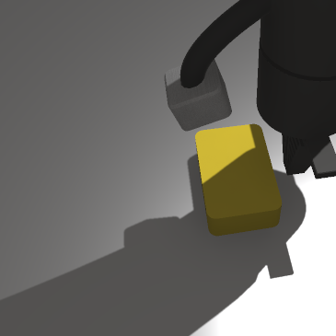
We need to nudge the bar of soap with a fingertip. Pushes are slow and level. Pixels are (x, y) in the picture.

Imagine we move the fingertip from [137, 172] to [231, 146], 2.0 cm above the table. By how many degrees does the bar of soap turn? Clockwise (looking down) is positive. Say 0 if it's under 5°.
32
